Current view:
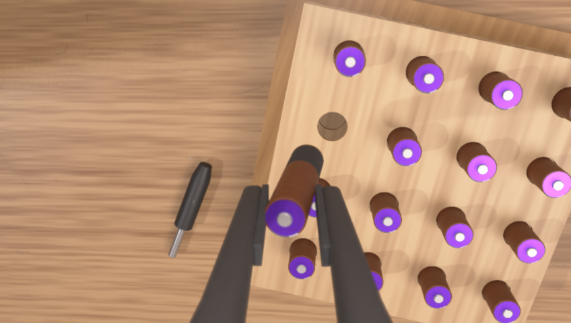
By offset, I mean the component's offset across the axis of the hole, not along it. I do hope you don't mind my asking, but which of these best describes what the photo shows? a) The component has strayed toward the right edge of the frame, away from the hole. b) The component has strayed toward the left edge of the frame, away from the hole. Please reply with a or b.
b
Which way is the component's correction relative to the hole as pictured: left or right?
Right
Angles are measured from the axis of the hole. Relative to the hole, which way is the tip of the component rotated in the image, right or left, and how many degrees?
Right, 5 degrees
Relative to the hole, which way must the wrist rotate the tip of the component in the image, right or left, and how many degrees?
Left, 5 degrees
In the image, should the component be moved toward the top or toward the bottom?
Top
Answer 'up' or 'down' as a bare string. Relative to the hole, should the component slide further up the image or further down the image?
up
